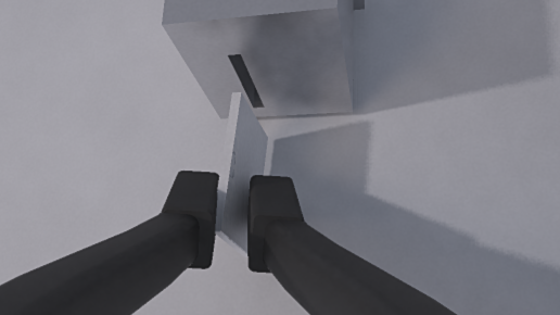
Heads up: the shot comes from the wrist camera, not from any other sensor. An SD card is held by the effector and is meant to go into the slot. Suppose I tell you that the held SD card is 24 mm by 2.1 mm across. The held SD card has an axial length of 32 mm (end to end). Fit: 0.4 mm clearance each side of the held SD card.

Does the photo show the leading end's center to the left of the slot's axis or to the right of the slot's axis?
Right
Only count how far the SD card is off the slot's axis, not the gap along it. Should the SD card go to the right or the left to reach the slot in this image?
The left
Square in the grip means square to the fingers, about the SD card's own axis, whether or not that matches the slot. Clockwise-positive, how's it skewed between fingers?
-19°
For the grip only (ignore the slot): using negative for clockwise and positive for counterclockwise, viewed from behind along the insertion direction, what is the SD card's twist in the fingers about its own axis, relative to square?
19°
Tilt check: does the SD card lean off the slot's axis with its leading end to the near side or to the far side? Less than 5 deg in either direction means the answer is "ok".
ok
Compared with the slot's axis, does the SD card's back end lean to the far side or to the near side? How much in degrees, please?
1 deg to the far side
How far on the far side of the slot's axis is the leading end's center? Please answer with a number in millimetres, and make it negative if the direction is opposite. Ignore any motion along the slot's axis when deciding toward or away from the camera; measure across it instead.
5
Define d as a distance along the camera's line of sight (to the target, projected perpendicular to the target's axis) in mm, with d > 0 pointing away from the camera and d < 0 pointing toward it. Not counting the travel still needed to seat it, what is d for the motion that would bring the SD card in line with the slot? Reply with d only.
-5
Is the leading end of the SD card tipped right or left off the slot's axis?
Right
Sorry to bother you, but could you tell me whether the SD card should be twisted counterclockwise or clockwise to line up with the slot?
Clockwise
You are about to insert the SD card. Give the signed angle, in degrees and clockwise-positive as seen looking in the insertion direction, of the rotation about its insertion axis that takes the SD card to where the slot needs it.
+3°
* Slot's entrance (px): (247, 83)
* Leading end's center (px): (251, 116)
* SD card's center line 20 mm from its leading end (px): (240, 195)
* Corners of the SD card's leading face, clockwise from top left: (232, 91), (241, 91), (268, 136), (260, 136)
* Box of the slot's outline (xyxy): [227, 54, 264, 108]
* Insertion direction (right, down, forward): [0.06, -0.95, 0.29]
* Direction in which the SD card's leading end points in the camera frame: [0.13, -0.95, 0.27]
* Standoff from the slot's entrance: 6 mm
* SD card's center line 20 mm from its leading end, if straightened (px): (246, 195)
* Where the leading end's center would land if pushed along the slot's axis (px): (253, 94)
